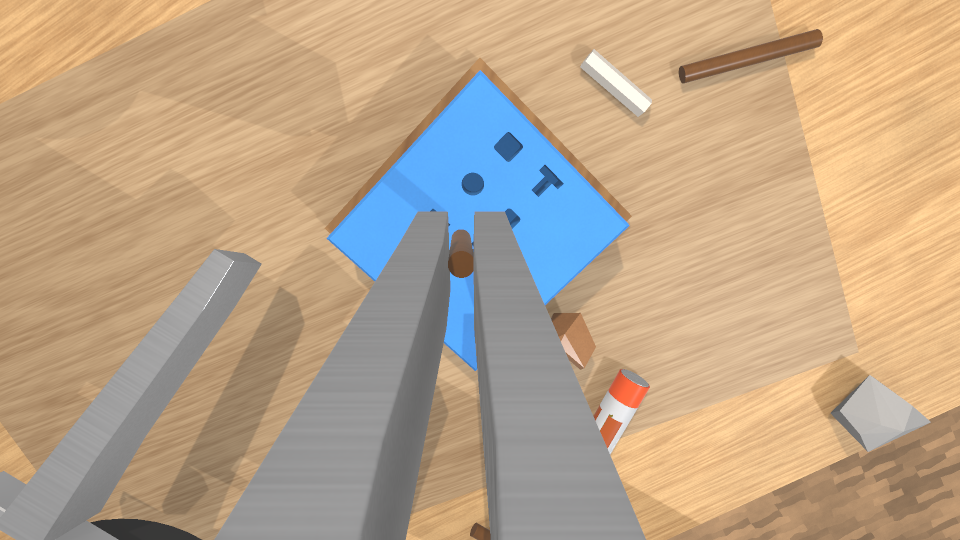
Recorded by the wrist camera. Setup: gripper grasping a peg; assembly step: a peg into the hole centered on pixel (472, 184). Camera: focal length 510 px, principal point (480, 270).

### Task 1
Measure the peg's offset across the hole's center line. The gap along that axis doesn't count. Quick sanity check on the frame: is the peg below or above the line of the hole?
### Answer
Below
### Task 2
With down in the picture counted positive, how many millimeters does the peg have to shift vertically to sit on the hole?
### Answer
-17.1 mm
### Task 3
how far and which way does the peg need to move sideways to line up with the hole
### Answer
3.8 mm right
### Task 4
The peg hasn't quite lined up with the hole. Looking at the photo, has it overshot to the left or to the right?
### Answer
It has overshot to the left.
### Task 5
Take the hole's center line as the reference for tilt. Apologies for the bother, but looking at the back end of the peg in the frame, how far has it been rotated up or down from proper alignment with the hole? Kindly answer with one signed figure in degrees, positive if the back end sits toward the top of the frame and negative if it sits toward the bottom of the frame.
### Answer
+4°
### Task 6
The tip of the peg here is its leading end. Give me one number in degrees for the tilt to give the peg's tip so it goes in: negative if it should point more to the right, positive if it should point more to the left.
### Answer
-2°
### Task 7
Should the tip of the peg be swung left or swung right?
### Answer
It should be swung right.
